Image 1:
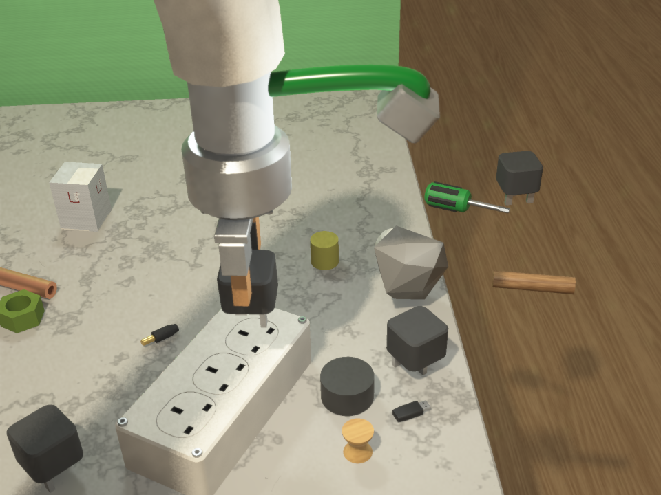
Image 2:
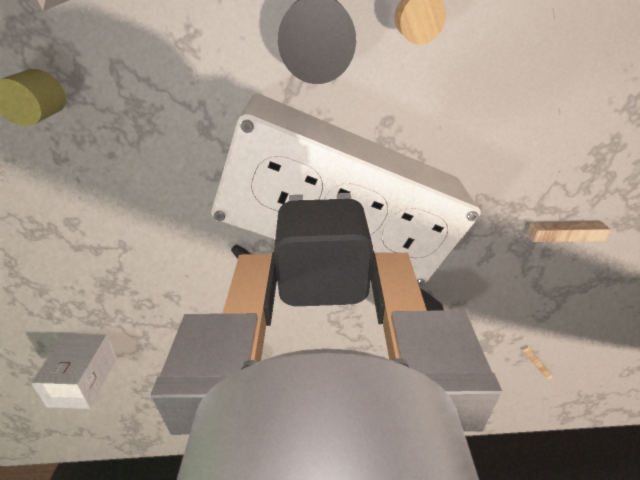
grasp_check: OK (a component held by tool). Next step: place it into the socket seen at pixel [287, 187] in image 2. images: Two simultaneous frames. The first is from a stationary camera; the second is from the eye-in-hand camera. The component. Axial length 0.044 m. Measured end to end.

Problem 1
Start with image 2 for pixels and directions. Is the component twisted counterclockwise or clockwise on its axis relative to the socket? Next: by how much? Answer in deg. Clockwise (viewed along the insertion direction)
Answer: 24 degrees counterclockwise
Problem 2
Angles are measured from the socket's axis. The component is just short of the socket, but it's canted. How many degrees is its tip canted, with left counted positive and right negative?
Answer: +2°
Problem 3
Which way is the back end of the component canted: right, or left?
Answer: It's canted right.
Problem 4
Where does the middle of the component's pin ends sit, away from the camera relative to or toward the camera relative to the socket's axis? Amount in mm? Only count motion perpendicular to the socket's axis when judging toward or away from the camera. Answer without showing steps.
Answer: 8 mm toward
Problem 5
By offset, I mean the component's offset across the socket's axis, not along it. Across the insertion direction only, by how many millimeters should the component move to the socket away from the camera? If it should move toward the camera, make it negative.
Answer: +8 mm
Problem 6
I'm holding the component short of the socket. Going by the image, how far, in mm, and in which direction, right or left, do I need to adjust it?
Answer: 18 mm, left
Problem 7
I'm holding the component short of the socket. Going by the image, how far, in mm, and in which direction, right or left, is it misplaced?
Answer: 18 mm, right
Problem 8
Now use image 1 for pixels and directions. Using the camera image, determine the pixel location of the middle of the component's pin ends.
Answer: (252, 313)
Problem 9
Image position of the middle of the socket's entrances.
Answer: (251, 336)
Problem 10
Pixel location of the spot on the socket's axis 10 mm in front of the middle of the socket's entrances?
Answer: (251, 326)
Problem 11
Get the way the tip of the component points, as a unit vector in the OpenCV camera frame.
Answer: [0.04, 0.78, 0.62]
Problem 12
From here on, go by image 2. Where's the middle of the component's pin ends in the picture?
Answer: (320, 214)
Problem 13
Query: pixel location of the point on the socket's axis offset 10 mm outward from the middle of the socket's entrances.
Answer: (285, 195)
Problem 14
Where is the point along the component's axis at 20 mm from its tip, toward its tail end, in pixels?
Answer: (321, 239)
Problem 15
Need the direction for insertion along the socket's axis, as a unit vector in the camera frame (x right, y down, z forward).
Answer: [0.00, -0.59, 0.81]
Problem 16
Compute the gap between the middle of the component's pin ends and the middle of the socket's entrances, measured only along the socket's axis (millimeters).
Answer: 39
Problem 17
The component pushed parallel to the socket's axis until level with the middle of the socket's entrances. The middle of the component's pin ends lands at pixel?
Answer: (320, 178)
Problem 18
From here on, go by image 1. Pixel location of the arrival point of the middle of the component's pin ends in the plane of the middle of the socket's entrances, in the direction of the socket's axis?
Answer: (256, 354)
